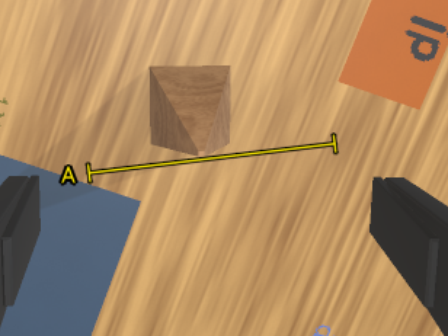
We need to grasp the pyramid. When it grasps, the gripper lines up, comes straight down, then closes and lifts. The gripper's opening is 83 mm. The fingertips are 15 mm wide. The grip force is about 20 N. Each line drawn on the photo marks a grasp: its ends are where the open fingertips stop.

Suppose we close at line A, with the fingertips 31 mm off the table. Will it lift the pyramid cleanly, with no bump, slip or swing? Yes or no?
Yes
